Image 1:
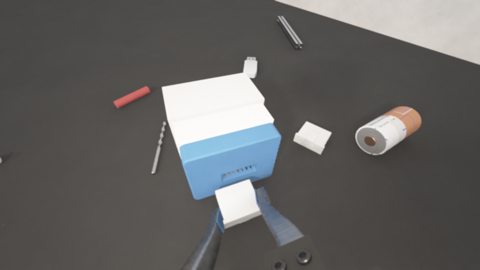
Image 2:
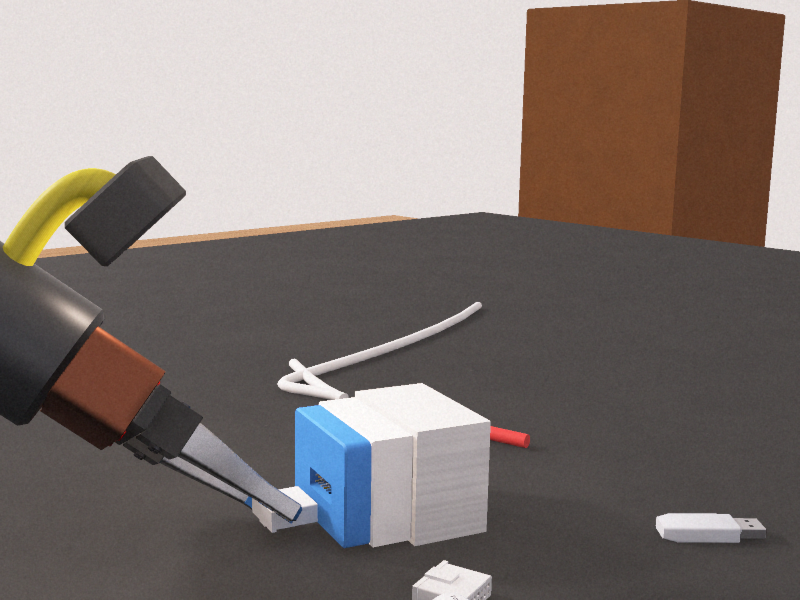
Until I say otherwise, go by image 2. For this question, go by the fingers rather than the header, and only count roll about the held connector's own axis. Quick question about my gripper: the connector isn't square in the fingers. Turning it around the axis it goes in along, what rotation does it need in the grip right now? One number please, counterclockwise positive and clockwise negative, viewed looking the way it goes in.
22°

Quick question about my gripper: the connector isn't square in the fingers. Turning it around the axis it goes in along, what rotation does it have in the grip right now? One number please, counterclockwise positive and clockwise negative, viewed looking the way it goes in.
-22°

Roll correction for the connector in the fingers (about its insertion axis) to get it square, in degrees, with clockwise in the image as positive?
-22°

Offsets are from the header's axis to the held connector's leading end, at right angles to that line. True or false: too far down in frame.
True

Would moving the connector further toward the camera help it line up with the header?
Yes

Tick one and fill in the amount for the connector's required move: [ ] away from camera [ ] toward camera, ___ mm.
Toward camera, 9.5 mm
